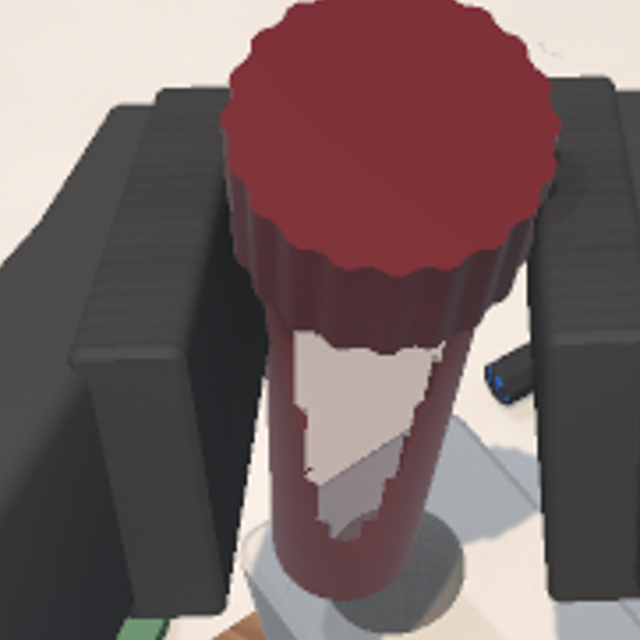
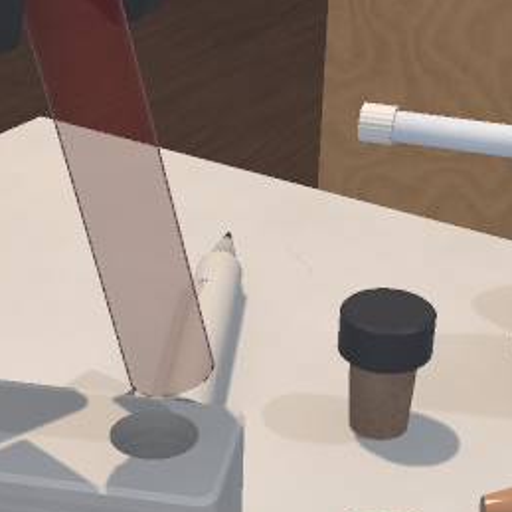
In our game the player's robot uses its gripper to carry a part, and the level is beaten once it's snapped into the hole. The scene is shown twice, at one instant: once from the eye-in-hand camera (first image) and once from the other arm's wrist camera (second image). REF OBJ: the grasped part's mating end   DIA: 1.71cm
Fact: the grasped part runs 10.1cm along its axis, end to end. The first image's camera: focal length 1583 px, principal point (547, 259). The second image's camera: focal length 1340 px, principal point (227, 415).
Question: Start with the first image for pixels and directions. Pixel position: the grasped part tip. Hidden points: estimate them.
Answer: (344, 532)
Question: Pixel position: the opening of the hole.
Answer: (394, 568)
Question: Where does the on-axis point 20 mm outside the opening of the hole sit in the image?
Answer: (383, 492)
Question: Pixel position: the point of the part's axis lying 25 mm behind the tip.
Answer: (351, 472)
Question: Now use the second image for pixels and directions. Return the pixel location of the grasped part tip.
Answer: (173, 377)
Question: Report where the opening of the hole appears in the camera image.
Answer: (154, 434)
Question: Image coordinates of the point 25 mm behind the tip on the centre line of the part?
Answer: (141, 262)
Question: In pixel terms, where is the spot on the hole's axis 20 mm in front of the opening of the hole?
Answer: (152, 346)
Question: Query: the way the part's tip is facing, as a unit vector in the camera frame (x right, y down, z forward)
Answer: [0.22, 0.86, 0.46]
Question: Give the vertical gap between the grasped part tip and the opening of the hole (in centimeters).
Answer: 1.08
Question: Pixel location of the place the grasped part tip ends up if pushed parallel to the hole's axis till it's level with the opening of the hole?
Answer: (173, 424)
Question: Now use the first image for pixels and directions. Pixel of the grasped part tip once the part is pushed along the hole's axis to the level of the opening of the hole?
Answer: (351, 571)
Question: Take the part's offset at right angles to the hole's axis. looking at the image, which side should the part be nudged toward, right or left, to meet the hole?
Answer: right
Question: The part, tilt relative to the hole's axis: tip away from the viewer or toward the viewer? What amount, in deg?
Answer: 14° away
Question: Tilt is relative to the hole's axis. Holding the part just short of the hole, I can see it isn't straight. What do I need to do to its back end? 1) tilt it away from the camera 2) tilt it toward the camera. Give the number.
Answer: 1
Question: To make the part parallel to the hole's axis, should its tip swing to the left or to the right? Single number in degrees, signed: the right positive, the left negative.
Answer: 5
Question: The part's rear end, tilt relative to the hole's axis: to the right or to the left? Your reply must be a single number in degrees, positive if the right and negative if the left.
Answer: 5
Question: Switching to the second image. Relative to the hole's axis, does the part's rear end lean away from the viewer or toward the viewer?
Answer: away
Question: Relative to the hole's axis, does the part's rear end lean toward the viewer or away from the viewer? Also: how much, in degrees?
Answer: 5° away
